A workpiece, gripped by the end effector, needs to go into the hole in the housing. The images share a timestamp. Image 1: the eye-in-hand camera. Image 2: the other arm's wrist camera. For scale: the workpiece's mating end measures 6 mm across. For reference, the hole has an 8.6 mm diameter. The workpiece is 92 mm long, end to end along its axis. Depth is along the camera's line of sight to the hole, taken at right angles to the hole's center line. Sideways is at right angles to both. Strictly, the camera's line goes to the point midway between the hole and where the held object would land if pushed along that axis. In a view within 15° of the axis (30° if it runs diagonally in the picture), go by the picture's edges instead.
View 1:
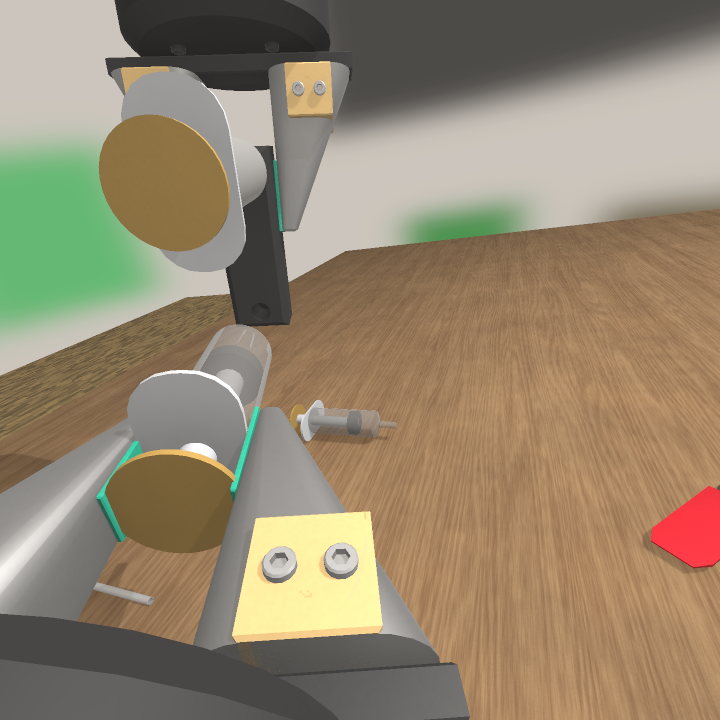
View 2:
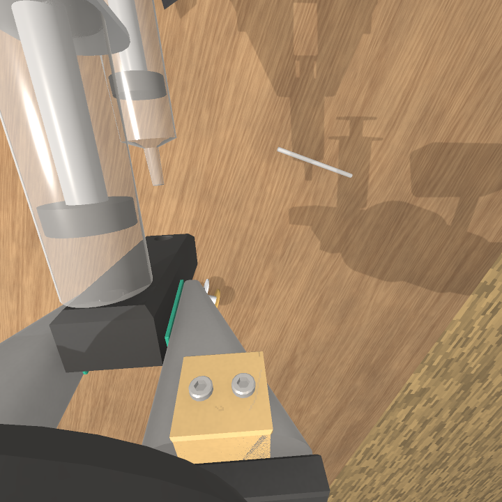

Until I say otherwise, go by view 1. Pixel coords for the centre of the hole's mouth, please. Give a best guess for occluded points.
(260, 311)
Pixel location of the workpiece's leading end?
(248, 334)
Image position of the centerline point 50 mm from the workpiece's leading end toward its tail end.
(222, 397)
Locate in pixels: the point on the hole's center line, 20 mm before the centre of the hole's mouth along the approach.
(253, 329)
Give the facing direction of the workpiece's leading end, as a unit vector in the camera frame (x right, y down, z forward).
[-0.08, -0.46, 0.89]
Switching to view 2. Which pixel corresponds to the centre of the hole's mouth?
(163, 237)
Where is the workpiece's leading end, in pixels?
(158, 184)
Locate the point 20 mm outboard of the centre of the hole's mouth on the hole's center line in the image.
(156, 194)
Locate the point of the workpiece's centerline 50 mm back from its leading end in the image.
(130, 45)
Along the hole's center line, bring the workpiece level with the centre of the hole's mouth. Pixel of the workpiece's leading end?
(166, 237)
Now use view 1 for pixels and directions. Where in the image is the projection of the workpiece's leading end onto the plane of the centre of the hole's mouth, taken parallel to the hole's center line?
(258, 313)
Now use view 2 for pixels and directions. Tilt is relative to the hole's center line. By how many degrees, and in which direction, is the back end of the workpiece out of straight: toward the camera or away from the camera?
2°, toward the camera
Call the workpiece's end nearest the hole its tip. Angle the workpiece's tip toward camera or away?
toward
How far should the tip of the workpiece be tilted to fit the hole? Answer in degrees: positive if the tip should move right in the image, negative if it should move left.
-3°
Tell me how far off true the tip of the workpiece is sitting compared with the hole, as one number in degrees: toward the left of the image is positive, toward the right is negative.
-3°
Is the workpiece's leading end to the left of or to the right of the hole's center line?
Right
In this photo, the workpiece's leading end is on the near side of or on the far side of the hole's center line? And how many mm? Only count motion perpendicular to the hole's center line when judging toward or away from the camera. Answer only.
Far side, 0.2 mm
